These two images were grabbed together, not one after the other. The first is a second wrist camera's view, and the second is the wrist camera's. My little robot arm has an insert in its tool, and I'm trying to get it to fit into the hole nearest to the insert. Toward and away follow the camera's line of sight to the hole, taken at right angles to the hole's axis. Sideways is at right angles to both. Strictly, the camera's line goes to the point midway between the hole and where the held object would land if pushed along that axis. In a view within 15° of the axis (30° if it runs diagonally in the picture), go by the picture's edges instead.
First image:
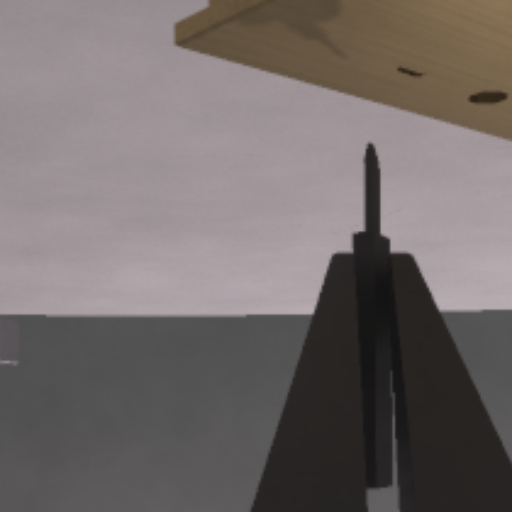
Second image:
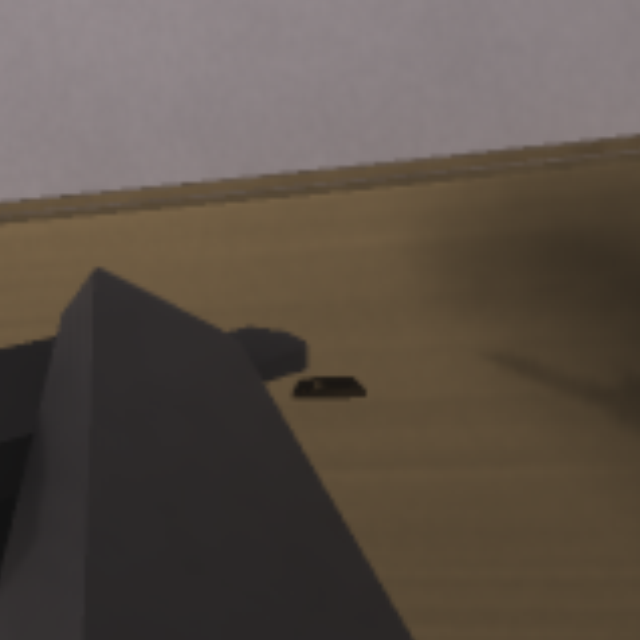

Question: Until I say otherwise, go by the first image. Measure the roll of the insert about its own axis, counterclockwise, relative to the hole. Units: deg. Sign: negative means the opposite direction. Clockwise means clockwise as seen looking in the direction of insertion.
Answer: -25

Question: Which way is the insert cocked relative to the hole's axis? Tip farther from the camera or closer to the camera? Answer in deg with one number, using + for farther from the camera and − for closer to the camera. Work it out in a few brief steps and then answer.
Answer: If it were straight, the insert would be seen about 74° from end-on
It's seen about 76° from end-on
Its tail end leans 76 - 74 = 2° farther from the camera, so its tip points closer to the camera
Answer: -2

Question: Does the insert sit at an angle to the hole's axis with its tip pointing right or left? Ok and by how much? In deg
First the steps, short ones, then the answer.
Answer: Tip at [370, 143]
30 mm back along its center line: [373, 406]
If it were straight, that would be at [383, 405]
The difference has a component of 10.2 px left
At about 9.08 px/mm, that's 10.2 / 9.08 = 1.1 mm
Its tail end leans asin(1.1 / 30) = 2° that way, so its tip points right
Answer: Right, 2 degrees

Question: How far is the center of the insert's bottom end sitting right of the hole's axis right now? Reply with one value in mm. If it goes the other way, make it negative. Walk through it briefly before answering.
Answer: Tip at [370, 143], hole at [409, 72]
Gap along the axis ≈ 8.3 mm
Pushed straight in, it lands at [367, 76]
Its miss has a component of 42.6 px left
Scale that way ≈ 8.53 px/mm
Offset = 42.6 / 8.53 = 5.0 mm
Answer: -5.0
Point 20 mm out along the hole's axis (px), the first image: [420, 240]
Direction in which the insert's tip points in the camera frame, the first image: [0.00, -0.97, 0.26]
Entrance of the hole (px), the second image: [327, 387]
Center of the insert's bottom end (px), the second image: [294, 339]
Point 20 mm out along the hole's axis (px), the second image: [119, 484]
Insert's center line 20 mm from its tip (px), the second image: [48, 407]
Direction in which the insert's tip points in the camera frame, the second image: [0.60, -0.02, 0.80]
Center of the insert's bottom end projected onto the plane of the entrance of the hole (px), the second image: [369, 308]
